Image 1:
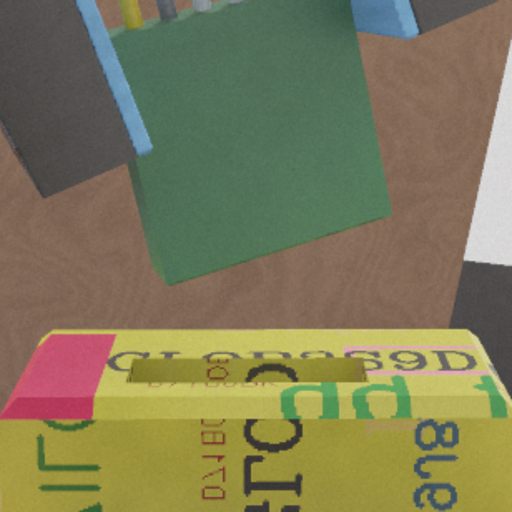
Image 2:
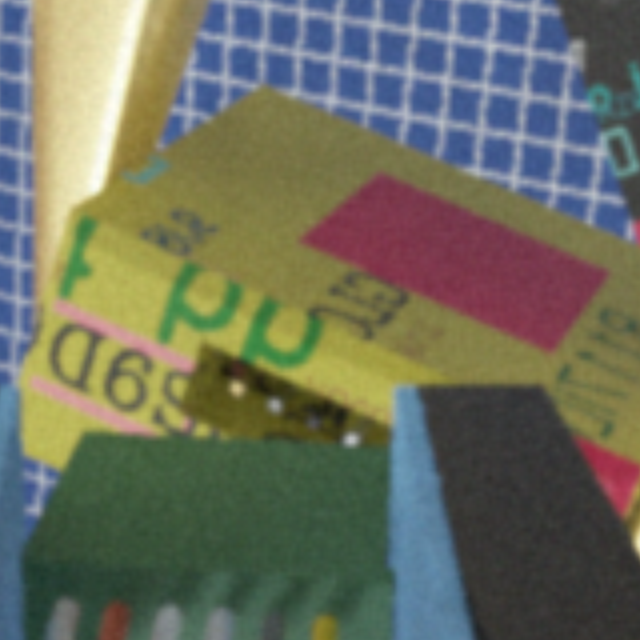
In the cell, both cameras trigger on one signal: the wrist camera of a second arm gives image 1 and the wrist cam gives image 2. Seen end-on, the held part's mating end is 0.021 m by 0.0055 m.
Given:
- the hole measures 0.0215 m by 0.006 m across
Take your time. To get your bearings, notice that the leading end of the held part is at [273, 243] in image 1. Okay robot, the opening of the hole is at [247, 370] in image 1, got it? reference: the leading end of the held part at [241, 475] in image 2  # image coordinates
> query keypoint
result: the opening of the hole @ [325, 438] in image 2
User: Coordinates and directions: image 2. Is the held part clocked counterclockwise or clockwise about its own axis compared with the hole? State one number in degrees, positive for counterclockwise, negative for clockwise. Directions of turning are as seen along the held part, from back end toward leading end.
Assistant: 18
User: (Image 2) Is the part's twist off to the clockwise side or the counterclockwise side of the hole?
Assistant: counterclockwise
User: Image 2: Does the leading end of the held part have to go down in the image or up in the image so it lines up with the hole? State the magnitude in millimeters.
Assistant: Down, 2 mm
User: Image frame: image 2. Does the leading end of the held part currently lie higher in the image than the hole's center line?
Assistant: Yes
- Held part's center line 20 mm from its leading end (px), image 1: [224, 23]
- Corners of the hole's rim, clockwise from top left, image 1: [132, 358], [363, 357], [369, 382], [125, 383]
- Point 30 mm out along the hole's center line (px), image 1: [247, 39]
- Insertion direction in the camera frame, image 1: [0.00, 0.99, 0.15]
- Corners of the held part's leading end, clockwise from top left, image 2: [83, 427], [403, 445], [400, 523], [84, 504]
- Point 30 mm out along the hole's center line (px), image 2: [170, 610]
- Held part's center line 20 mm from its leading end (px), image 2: [199, 606]
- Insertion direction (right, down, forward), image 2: [0.35, -0.38, 0.86]
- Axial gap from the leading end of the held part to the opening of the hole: 12 mm
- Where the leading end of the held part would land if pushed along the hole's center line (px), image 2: [299, 415]
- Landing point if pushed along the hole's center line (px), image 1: [273, 373]
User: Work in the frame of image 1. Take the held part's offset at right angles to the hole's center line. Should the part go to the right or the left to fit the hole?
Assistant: It should go to the left.
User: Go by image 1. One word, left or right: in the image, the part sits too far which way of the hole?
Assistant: right
